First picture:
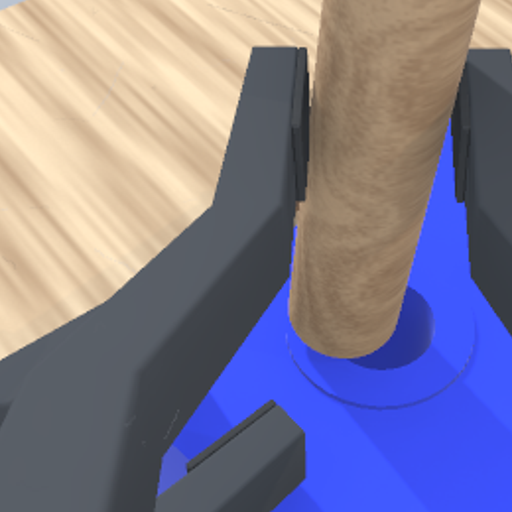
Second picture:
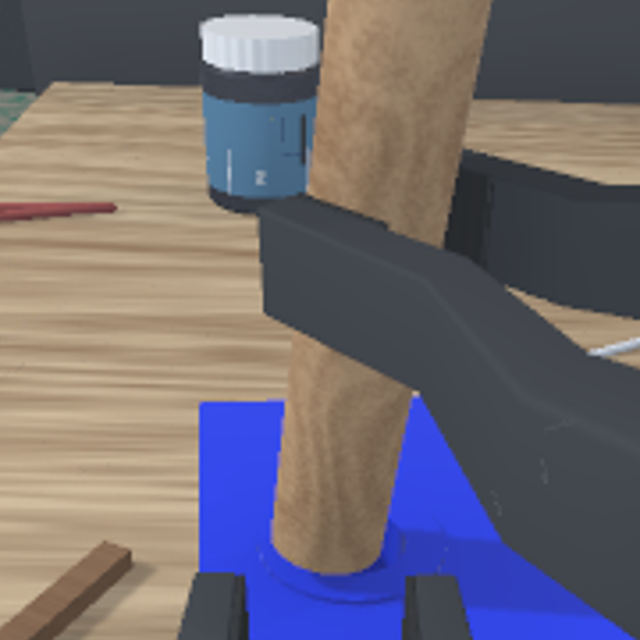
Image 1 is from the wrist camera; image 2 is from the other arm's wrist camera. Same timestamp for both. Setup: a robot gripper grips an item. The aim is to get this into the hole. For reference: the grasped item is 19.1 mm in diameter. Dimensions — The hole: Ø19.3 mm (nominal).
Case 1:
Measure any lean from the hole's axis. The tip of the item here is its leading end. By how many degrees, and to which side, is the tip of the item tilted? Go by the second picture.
6° to the left

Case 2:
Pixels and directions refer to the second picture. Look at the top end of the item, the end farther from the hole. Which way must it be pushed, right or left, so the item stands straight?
Left

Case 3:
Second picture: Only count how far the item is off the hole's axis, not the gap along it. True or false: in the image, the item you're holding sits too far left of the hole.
True

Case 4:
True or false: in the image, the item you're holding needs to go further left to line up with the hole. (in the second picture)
False

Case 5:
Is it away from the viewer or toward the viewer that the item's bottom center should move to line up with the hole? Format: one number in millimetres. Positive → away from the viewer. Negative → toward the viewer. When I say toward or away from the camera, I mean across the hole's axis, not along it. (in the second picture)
+4.9

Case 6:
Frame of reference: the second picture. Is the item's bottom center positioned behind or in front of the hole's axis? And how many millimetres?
In front, 4.9 mm
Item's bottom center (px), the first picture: (343, 308)
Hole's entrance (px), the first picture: (380, 322)
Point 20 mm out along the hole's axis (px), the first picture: (387, 249)
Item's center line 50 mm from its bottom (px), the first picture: (379, 116)
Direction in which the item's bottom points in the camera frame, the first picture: [-0.15, 0.66, 0.73]
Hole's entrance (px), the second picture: (352, 540)
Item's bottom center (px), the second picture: (326, 539)
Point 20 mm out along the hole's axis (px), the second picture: (356, 441)
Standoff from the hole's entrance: 3.6 mm
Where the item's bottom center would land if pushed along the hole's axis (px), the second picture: (326, 556)
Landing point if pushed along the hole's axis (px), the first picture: (343, 321)

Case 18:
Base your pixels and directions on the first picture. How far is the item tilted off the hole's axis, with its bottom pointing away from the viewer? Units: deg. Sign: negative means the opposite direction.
+4

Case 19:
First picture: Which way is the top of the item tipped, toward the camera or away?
toward
